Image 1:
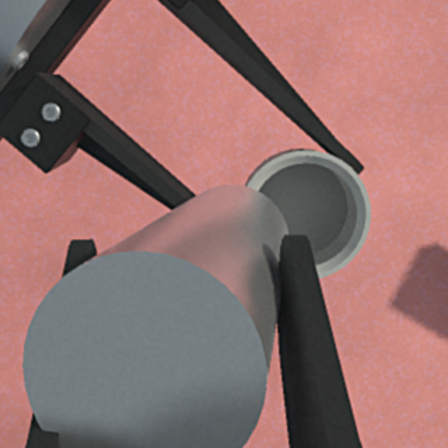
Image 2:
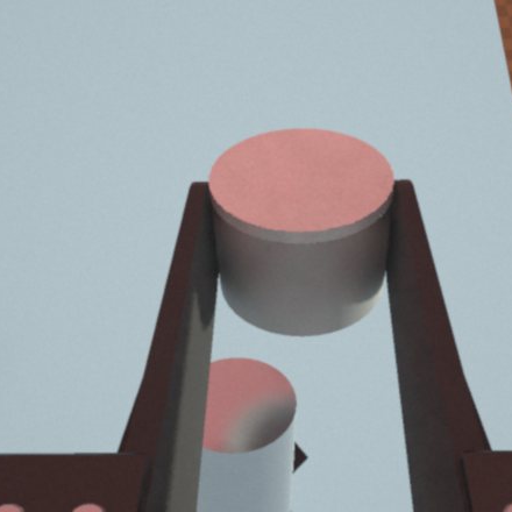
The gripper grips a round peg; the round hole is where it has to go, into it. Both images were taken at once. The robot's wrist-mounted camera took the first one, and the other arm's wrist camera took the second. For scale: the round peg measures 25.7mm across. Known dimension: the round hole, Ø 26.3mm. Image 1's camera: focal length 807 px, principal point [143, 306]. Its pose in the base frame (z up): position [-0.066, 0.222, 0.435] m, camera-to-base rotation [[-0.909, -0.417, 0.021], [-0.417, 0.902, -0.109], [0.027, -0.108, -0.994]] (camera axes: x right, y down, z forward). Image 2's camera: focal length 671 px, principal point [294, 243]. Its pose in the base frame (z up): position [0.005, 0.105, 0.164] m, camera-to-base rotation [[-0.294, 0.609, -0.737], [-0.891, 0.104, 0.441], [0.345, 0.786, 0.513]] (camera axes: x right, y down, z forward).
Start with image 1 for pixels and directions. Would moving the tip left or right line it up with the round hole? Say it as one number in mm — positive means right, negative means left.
17.9
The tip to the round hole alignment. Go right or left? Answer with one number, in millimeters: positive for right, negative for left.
17.9
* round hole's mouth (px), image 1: [304, 216]
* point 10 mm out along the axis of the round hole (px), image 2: [302, 311]
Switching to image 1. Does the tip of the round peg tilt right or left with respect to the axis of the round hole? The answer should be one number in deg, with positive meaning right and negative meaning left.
4
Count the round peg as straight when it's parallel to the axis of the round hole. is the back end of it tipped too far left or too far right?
left
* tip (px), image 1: [230, 242]
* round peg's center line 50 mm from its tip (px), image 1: [202, 283]
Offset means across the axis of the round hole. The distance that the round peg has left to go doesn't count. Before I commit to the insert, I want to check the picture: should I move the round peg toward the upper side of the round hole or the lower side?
Move it toward the upper side in the picture.
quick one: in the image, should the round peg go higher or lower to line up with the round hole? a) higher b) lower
a
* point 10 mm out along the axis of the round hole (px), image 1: [307, 221]
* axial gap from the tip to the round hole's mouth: 25.2 mm
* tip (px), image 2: [235, 402]
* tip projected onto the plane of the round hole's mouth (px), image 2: [226, 317]
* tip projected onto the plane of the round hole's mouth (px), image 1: [232, 229]
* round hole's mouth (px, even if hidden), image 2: [302, 276]
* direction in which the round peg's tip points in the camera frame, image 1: [0.19, -0.21, 0.96]
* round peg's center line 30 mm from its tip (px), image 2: [237, 486]
